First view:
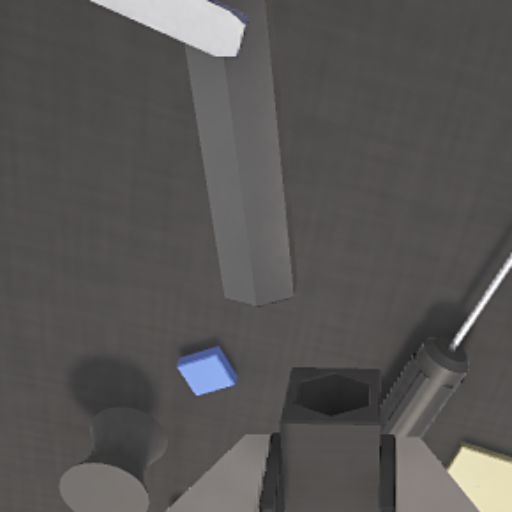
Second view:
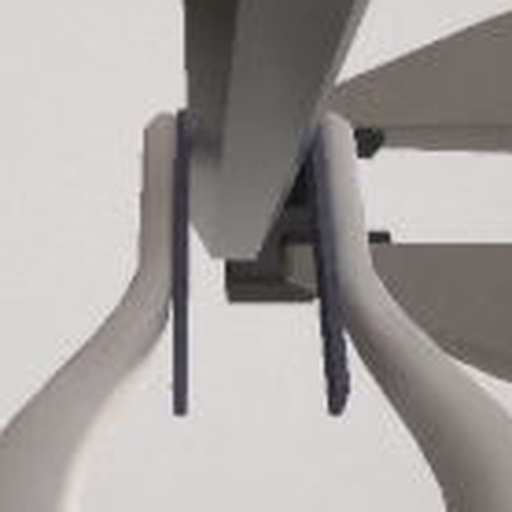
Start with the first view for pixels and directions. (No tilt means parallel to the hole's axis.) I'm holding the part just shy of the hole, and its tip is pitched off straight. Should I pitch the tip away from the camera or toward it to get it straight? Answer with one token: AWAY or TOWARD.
TOWARD
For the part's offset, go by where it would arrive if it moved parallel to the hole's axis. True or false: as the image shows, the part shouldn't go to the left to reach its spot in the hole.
True
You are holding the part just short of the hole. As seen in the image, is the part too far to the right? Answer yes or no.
No
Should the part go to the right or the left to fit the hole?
It should go to the right.
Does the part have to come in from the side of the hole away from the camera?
Yes
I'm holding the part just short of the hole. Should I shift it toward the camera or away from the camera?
I should shift it toward the camera.
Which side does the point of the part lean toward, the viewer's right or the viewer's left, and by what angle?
The viewer's right, 3°
